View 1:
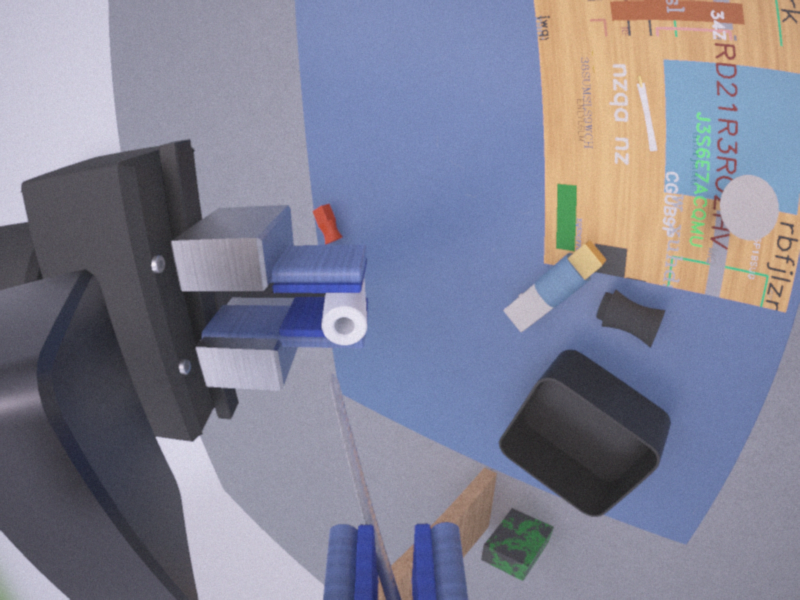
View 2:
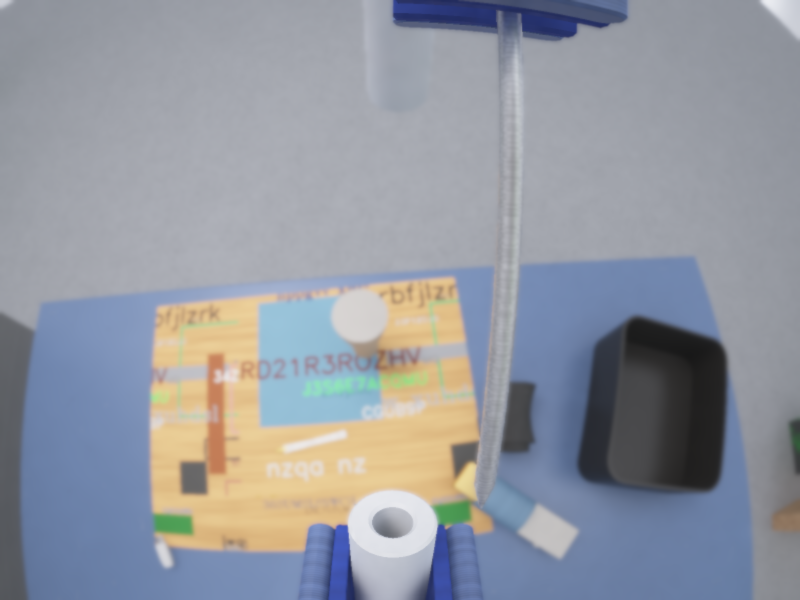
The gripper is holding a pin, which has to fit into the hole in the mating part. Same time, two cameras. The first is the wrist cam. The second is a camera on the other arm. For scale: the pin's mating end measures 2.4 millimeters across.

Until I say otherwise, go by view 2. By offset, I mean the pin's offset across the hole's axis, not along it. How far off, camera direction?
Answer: 1.9 mm too close to the camera.
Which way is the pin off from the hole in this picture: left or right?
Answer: right
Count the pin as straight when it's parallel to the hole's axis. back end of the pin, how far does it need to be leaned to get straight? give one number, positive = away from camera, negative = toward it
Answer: -10°
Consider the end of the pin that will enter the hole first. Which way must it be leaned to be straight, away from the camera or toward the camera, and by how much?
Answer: Away from the camera, 10°
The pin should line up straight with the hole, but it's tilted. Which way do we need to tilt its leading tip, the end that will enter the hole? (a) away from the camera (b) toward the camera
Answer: a
